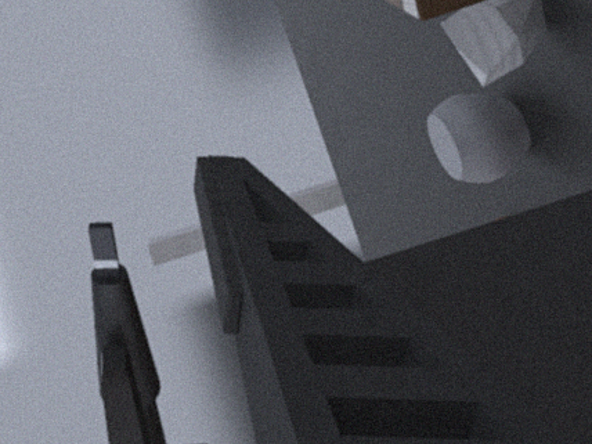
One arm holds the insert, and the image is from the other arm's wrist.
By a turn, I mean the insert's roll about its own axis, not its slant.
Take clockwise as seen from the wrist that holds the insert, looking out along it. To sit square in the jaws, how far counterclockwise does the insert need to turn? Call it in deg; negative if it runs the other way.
-7
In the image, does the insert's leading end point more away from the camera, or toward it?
toward
